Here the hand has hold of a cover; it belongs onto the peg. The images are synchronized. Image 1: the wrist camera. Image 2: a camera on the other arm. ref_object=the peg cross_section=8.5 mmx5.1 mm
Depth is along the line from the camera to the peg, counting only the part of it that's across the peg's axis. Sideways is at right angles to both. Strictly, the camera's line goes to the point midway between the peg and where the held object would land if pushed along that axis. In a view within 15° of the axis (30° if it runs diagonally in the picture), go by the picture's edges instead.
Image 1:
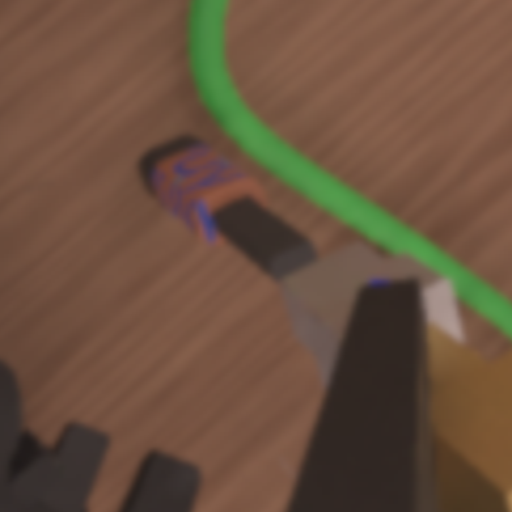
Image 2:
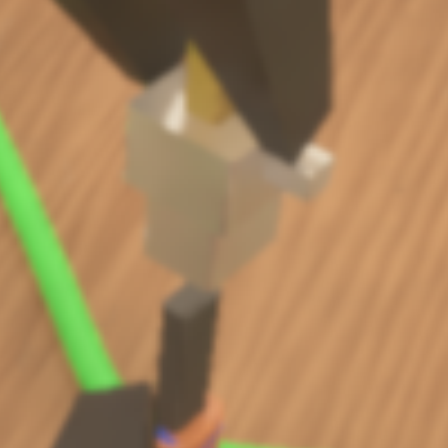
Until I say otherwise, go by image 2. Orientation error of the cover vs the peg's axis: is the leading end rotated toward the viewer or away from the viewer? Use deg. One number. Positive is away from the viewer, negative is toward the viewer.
0.1

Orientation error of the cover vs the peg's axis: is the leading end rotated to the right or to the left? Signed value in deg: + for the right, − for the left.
-0.1

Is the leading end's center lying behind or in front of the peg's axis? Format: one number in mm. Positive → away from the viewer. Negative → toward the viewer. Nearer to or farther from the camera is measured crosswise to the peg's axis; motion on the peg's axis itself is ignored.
-0.2
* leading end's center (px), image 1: (327, 289)
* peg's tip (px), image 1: (294, 262)
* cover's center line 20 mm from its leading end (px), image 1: (392, 341)
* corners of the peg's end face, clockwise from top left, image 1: (268, 260), (313, 238), (320, 264), (276, 286)
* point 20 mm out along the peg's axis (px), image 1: (353, 309)
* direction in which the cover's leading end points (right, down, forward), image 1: [-0.51, -0.34, 0.79]
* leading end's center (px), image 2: (209, 246)
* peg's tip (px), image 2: (192, 296)
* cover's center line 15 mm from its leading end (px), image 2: (220, 156)
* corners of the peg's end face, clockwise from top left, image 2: (159, 303), (197, 272), (225, 289), (187, 320)
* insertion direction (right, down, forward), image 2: [-0.04, 0.65, 0.76]
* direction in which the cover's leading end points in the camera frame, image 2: [-0.05, 0.65, 0.76]
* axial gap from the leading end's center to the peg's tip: 9.5 mm
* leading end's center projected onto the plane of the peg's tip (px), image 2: (204, 298)
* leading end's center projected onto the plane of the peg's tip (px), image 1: (300, 268)
